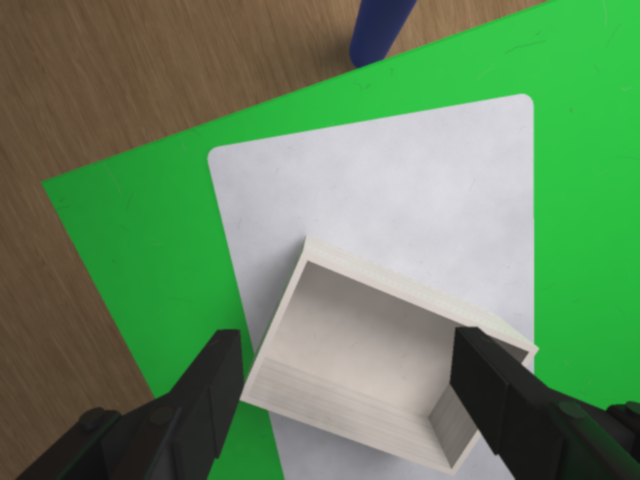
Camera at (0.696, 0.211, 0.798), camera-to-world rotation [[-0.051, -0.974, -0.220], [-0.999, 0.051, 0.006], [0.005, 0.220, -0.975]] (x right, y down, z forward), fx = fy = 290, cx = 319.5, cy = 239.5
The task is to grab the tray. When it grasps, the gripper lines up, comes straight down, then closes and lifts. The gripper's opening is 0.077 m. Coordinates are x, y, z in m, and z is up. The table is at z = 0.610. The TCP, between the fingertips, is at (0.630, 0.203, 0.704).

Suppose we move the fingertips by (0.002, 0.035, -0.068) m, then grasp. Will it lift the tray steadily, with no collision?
No

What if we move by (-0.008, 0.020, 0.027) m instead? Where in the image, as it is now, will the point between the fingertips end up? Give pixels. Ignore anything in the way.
(287, 446)

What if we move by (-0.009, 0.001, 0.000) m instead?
(346, 378)

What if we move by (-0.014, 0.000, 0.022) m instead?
(355, 441)

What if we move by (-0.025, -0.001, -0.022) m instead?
(346, 375)

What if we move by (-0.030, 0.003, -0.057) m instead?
(333, 343)

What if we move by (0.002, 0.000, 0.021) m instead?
(354, 393)

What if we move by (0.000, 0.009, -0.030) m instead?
(321, 318)

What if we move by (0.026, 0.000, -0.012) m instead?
(342, 279)
